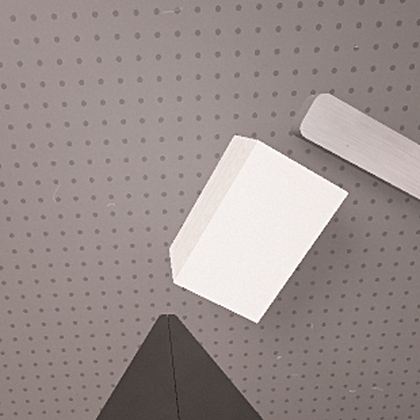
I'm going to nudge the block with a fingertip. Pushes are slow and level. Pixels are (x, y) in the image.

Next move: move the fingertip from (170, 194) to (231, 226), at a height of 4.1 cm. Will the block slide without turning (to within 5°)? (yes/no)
yes
